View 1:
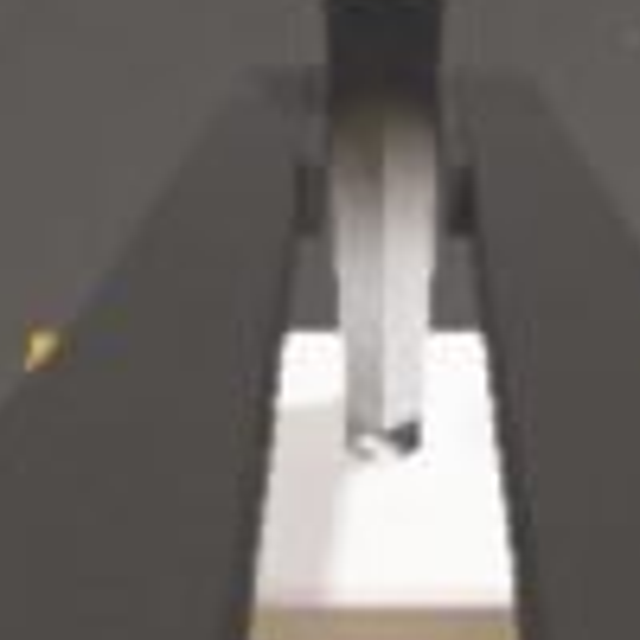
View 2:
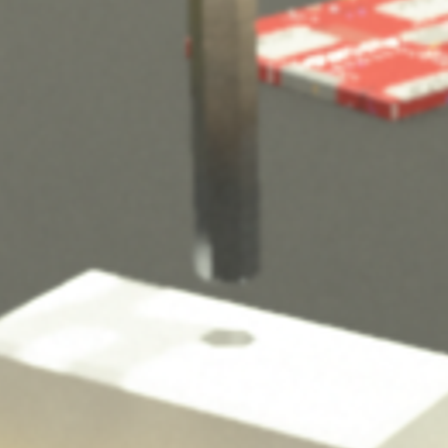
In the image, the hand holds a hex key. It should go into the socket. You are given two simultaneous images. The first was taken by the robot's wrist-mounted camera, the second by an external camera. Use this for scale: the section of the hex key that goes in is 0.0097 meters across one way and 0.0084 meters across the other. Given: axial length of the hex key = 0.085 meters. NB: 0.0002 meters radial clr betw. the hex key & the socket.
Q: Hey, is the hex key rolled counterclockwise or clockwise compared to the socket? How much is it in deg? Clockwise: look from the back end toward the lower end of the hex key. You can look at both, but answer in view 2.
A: 0°
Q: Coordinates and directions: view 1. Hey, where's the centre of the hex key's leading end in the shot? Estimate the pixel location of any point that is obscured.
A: (383, 393)
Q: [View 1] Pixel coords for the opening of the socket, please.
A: (384, 428)
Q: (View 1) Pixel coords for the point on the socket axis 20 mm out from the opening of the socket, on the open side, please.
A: (385, 355)
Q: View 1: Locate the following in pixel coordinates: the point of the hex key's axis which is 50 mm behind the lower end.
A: (383, 157)
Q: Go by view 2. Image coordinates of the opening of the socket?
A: (229, 338)
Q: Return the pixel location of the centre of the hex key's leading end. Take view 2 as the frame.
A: (228, 275)
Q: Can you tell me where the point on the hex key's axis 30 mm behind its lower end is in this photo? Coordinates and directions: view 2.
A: (223, 71)
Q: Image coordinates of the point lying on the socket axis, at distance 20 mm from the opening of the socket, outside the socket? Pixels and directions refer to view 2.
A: (227, 210)
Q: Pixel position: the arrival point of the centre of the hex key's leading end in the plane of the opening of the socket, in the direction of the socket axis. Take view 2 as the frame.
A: (229, 338)
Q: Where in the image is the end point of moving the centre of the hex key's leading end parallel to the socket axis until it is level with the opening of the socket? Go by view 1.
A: (383, 428)
